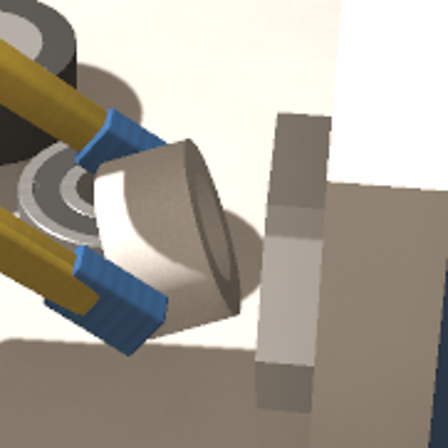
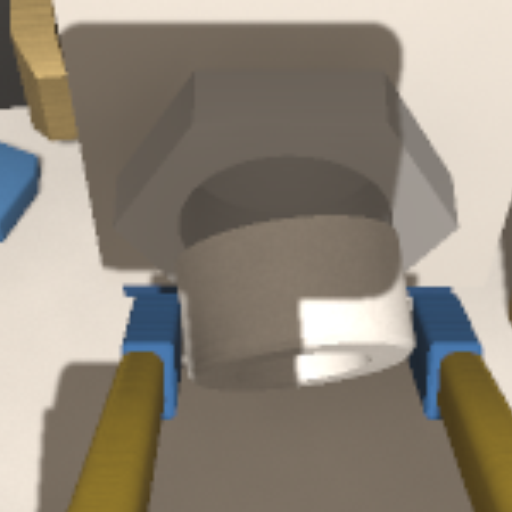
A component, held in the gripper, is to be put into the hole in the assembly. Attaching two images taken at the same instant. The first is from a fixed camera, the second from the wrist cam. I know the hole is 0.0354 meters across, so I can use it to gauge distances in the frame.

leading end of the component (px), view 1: (213, 226)
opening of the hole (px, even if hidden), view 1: (266, 260)
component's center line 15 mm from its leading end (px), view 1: (138, 247)
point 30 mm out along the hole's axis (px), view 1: (110, 247)
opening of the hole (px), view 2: (285, 227)
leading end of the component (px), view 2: (286, 253)
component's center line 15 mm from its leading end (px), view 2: (299, 347)
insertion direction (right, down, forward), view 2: [0.00, -0.85, 0.53]
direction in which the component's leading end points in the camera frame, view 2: [-0.12, -0.97, 0.21]
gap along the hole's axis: 10.5 mm
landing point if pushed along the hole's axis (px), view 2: (285, 200)
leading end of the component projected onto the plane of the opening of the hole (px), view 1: (268, 231)

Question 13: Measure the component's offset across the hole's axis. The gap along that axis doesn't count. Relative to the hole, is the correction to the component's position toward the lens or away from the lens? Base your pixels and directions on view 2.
Away from the lens

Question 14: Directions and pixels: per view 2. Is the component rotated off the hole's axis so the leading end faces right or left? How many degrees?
left, 6 degrees

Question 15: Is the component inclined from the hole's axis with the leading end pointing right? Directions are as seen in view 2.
no

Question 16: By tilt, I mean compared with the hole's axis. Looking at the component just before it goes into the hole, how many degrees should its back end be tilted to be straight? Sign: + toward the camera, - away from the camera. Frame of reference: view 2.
+20°

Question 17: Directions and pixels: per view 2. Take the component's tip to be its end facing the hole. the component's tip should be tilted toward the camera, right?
no

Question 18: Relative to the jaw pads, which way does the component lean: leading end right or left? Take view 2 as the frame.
left
